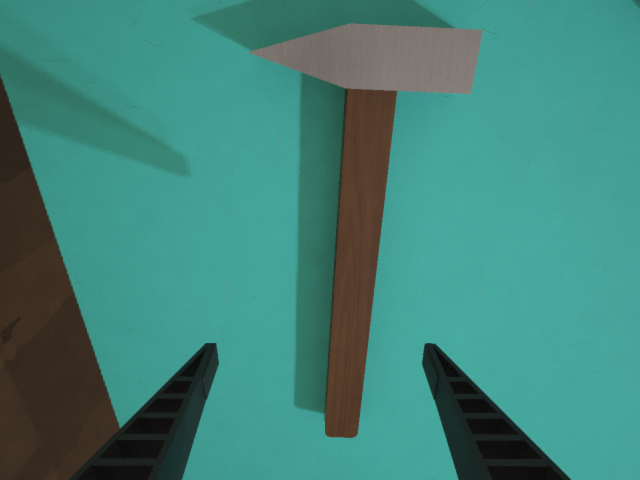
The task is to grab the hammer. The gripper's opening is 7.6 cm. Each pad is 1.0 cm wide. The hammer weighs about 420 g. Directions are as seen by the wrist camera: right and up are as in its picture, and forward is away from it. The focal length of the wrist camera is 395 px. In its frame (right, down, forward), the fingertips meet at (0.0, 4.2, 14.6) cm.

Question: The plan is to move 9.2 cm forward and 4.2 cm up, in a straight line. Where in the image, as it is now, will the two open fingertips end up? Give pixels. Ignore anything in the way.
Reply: (257, 240) and (383, 240)

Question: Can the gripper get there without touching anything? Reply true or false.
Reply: false
